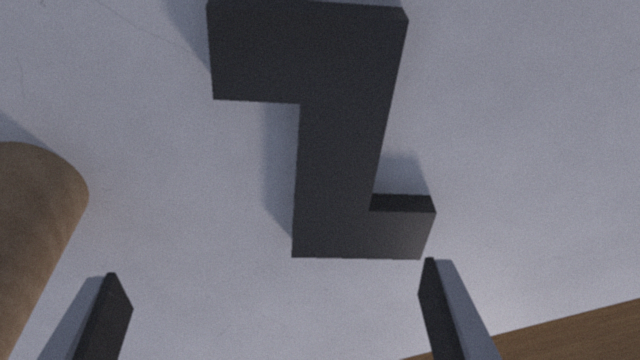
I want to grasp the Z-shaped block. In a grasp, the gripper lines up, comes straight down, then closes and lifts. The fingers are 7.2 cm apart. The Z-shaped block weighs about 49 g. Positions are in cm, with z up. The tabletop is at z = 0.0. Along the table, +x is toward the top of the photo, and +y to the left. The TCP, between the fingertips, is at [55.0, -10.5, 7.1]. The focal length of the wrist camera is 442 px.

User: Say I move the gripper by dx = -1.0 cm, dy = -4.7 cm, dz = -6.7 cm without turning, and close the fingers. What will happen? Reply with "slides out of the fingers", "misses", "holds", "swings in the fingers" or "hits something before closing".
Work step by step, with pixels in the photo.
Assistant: Open fingertips: [311, 153] and [500, 145]
Their height above the table: 0.4 cm
Way in: a finger hits the Z-shaped block at [308, 178].
Answer: hits something before closing
